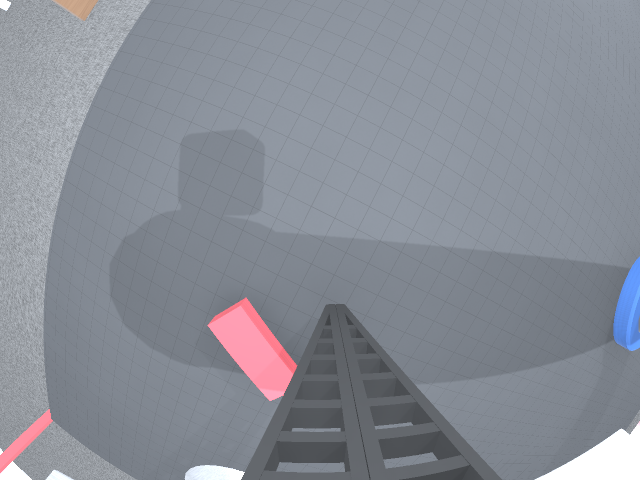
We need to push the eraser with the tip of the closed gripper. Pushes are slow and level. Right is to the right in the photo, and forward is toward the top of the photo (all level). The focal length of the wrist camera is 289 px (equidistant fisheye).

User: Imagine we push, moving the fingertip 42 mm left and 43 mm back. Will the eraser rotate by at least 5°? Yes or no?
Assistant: Yes
